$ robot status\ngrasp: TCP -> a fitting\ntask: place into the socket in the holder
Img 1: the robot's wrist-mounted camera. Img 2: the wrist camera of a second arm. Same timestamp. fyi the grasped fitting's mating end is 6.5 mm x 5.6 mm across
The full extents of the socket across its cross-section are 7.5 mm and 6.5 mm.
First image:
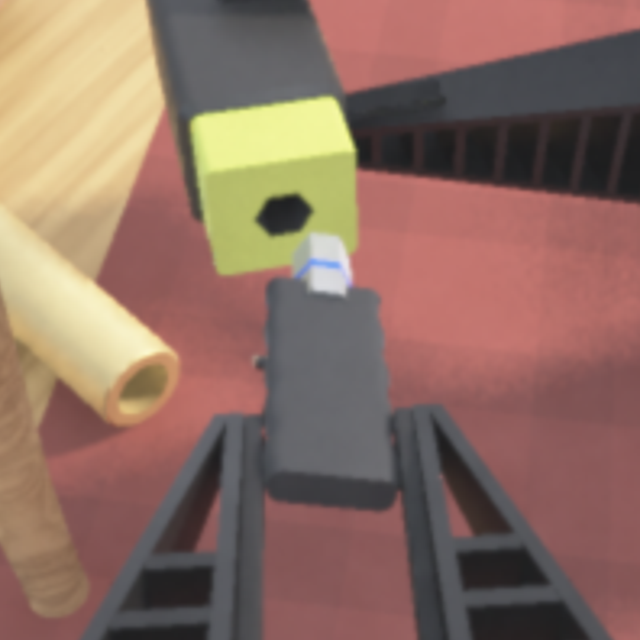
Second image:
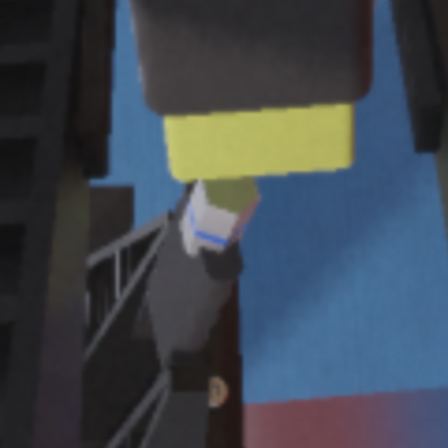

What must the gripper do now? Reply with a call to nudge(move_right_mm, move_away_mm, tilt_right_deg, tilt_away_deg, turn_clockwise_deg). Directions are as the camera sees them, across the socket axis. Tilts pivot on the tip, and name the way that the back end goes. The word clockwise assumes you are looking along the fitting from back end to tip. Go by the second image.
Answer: nudge(3.5, 2.0, 13, -11, -13)

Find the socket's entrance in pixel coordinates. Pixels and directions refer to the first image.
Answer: (284, 215)

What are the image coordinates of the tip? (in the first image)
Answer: (320, 255)

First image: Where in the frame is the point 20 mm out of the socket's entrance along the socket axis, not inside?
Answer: (321, 335)

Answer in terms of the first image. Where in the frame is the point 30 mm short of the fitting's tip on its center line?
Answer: (329, 421)

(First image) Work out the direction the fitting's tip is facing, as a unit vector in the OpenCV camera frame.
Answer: [-0.09, -0.64, 0.77]

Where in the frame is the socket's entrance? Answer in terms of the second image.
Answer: (258, 96)

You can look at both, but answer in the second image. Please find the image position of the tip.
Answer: (230, 186)

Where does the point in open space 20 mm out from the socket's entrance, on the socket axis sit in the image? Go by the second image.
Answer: (266, 217)

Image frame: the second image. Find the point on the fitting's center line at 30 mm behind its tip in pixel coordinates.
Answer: (181, 297)

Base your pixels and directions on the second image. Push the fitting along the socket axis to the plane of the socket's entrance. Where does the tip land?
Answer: (223, 116)

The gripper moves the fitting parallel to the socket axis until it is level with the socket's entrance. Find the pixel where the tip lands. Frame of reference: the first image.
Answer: (300, 190)

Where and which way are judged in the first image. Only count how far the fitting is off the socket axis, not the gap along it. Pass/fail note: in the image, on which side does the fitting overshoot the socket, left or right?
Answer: Right

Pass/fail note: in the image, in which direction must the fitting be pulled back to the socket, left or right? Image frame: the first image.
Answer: Left
